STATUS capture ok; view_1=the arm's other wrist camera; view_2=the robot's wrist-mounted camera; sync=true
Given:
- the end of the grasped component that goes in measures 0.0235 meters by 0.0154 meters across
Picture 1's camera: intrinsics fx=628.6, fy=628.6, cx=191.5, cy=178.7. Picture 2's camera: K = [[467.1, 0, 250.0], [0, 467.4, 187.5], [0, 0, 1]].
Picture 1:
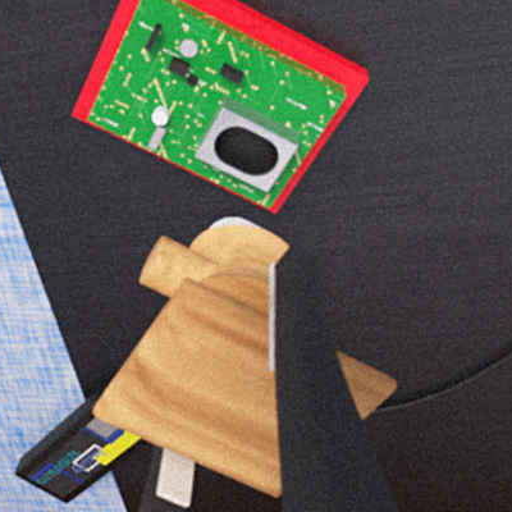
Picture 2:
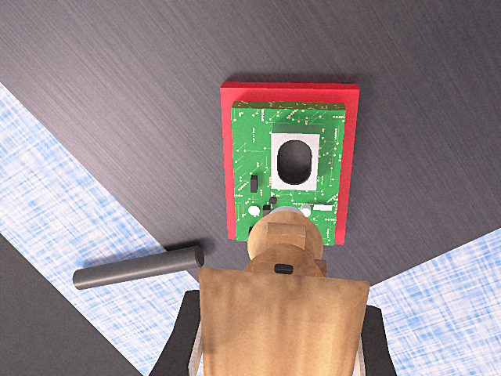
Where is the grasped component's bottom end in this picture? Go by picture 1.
(245, 245)
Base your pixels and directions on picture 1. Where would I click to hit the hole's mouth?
(246, 151)
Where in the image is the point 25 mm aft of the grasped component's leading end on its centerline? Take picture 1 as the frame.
(242, 304)
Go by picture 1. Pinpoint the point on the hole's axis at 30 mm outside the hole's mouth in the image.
(243, 194)
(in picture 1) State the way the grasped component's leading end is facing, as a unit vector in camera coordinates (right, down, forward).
[0.11, -0.50, 0.86]
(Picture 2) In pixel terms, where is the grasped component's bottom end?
(286, 230)
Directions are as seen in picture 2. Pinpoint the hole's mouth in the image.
(294, 163)
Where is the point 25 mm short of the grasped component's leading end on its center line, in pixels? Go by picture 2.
(283, 274)
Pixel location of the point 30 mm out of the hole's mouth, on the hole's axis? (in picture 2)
(292, 194)
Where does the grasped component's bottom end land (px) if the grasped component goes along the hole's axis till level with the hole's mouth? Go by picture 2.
(291, 161)
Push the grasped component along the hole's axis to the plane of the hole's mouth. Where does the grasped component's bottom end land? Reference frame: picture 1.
(250, 149)
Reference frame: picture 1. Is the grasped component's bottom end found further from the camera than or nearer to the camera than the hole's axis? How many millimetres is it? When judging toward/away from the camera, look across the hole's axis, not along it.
1.0 mm nearer
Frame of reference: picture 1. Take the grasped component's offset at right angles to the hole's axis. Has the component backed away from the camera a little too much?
No
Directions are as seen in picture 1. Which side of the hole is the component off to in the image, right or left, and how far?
Right, 1.6 mm
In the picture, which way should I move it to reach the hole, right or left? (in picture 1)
left
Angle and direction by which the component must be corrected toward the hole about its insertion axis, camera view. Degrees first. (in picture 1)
2° counterclockwise
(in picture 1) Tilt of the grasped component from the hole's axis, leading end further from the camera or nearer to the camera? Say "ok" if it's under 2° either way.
ok
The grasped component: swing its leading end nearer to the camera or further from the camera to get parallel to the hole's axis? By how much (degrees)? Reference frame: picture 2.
0°
